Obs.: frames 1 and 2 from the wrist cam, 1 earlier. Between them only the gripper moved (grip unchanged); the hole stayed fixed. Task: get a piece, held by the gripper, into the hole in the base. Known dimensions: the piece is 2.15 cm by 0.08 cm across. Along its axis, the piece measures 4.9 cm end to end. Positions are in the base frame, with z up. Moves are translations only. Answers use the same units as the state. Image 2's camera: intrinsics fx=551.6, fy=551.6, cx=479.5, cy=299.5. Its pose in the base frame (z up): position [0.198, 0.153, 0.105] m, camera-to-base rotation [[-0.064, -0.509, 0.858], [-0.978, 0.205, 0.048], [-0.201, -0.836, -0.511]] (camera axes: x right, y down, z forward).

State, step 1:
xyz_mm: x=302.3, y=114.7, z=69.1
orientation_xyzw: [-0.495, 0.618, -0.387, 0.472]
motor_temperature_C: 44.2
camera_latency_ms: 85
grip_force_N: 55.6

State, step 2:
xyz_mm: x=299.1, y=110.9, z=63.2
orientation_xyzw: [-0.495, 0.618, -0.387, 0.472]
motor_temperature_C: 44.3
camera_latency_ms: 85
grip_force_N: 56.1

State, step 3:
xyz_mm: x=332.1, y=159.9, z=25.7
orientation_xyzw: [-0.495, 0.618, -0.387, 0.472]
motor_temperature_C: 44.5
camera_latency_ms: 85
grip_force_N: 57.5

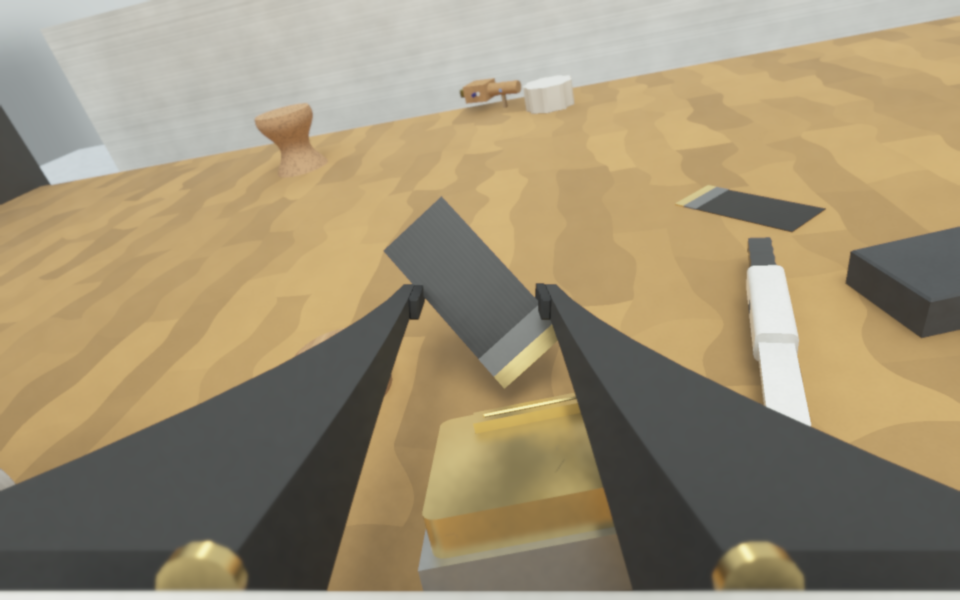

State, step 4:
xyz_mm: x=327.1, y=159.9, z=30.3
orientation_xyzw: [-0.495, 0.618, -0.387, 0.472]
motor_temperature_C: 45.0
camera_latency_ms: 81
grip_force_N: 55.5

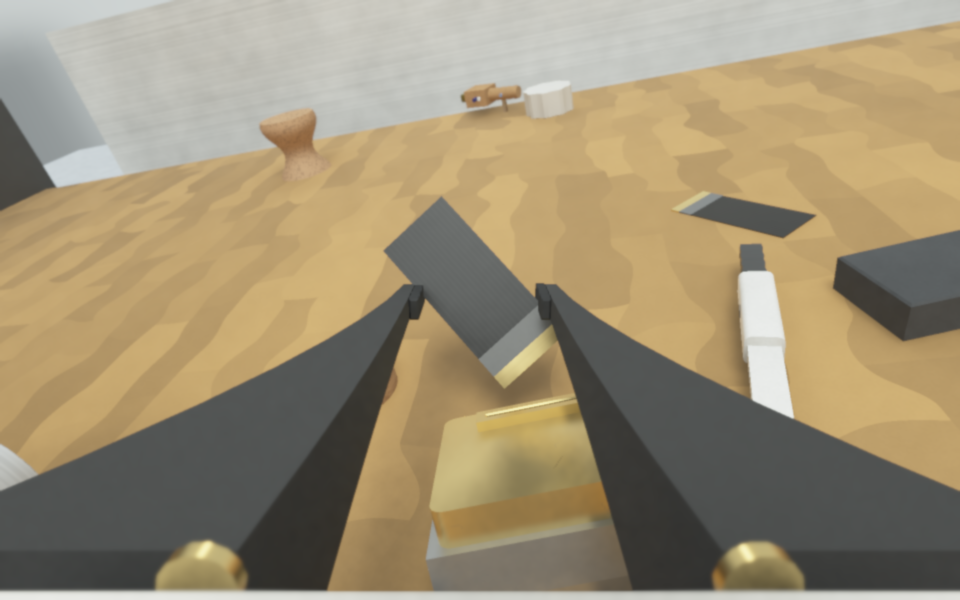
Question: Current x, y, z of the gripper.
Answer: x=327.1, y=159.9, z=30.3
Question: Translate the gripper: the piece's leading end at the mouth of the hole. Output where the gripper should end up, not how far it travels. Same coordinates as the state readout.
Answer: x=315.3, y=163.4, z=26.0
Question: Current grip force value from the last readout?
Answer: 55.5 N
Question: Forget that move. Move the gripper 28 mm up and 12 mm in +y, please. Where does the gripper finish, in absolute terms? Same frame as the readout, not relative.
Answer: x=327.1, y=171.9, z=58.3
